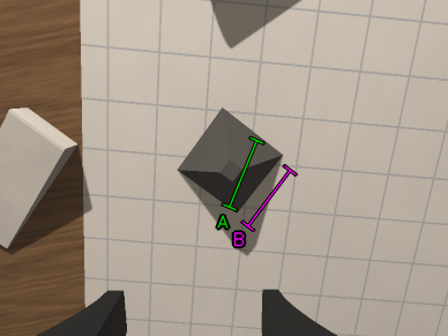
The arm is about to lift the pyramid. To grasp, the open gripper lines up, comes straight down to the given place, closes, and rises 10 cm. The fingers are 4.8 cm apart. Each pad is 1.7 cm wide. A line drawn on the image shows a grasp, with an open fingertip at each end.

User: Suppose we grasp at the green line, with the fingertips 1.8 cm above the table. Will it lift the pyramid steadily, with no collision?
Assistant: No.
